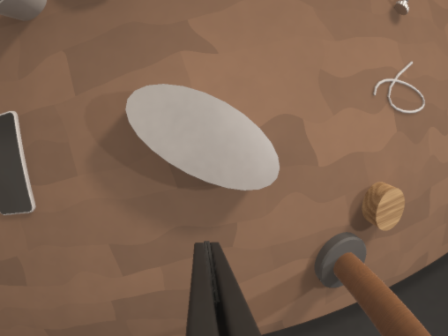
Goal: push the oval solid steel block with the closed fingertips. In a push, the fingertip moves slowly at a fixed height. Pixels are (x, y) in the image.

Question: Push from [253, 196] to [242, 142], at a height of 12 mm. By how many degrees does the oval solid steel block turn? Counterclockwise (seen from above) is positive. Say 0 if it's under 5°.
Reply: 19
